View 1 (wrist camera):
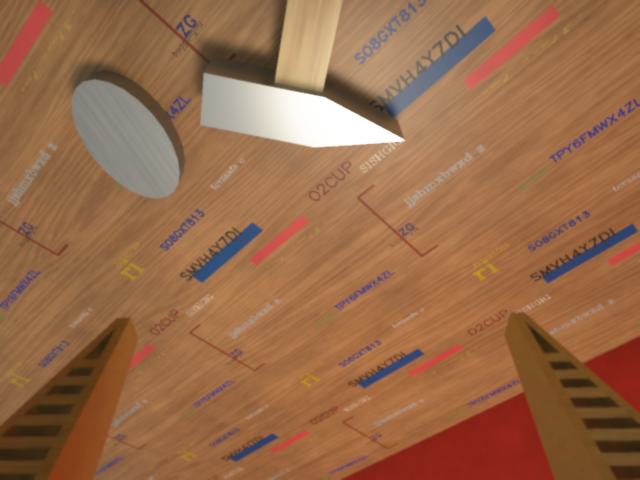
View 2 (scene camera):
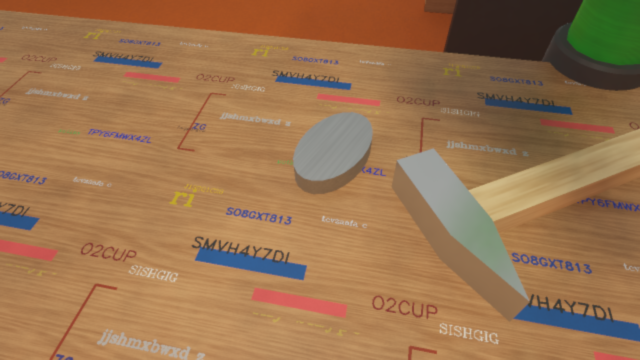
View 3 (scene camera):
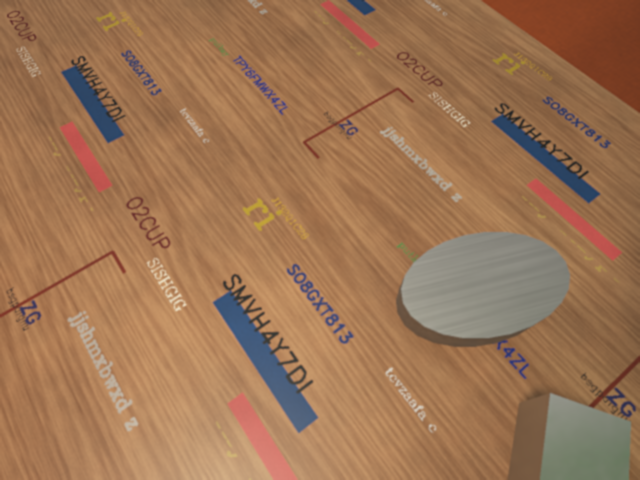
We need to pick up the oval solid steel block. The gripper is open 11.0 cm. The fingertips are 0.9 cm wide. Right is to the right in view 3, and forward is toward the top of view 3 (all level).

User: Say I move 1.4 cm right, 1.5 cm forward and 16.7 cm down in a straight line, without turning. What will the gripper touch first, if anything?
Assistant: Nothing
